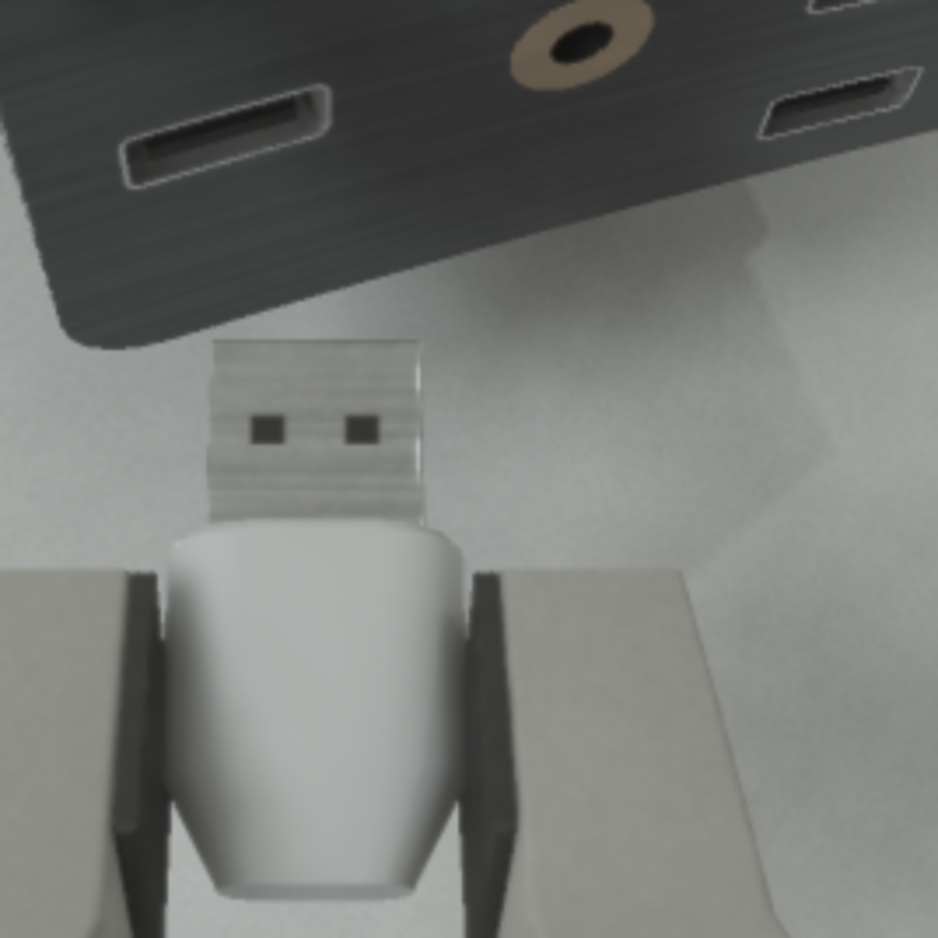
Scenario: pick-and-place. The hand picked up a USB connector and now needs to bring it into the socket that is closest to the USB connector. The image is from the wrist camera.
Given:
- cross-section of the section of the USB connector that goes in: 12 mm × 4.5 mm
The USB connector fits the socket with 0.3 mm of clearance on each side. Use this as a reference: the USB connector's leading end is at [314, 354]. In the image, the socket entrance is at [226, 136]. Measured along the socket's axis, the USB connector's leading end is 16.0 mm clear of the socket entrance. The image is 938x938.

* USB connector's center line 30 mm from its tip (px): [314, 873]
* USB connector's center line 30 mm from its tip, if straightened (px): [495, 842]
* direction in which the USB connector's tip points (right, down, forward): [0.00, -0.96, 0.27]
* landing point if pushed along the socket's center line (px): [231, 135]
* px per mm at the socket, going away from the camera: 8.6

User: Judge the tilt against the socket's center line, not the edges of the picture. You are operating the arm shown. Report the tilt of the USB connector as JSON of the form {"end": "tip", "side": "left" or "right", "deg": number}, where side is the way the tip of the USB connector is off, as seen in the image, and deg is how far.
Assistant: {"end": "tip", "side": "right", "deg": 18.4}

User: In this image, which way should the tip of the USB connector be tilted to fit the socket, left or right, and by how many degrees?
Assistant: Left, 18.4 degrees
